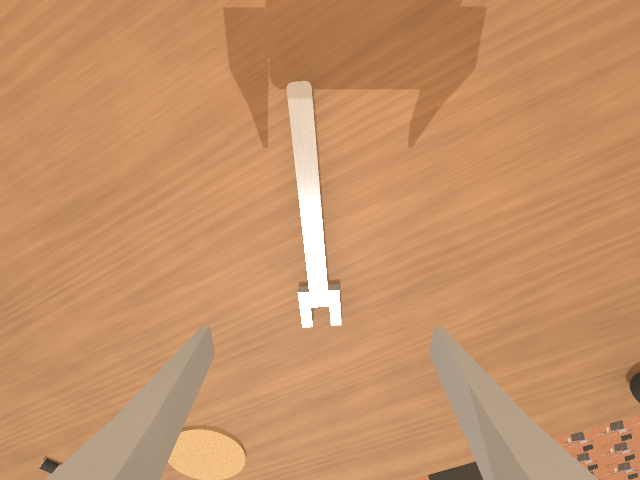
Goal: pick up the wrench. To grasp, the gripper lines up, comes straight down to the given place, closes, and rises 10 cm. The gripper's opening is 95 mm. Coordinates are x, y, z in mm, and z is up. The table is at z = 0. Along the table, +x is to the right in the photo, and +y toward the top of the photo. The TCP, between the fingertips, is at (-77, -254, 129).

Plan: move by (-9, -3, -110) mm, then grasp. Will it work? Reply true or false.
false
